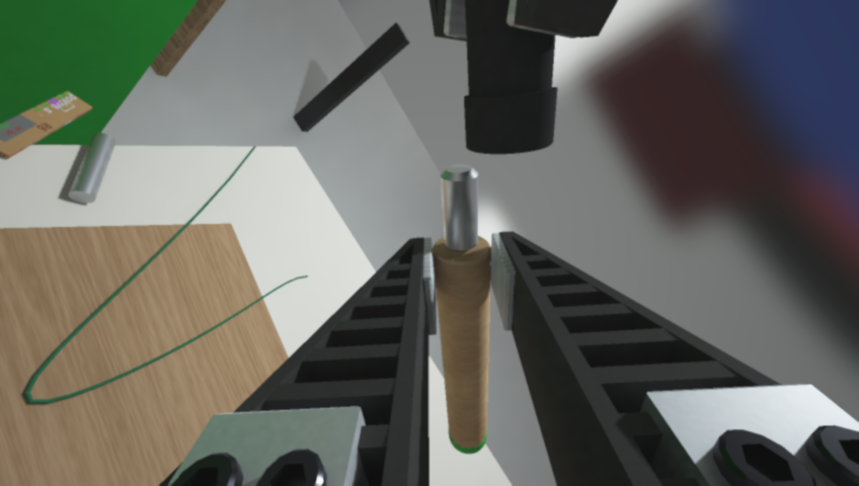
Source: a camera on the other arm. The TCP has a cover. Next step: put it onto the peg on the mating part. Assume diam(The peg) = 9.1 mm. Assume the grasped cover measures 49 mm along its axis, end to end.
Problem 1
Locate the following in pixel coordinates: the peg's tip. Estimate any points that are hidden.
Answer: (458, 168)
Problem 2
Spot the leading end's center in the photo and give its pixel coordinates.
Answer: (508, 144)
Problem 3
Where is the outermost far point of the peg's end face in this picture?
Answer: (459, 164)
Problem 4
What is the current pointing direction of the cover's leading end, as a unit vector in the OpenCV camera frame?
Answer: [0.10, 0.88, 0.46]
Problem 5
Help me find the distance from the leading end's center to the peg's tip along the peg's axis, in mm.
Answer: 5.0 mm
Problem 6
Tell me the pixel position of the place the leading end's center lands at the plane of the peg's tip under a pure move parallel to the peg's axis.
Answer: (507, 166)
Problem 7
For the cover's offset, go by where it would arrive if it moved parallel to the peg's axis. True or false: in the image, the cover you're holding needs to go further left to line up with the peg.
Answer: True
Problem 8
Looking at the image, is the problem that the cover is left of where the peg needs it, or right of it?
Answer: It's right of it.
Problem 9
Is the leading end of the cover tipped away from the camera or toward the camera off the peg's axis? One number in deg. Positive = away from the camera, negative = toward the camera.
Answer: -3
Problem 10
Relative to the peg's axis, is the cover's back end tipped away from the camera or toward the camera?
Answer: away
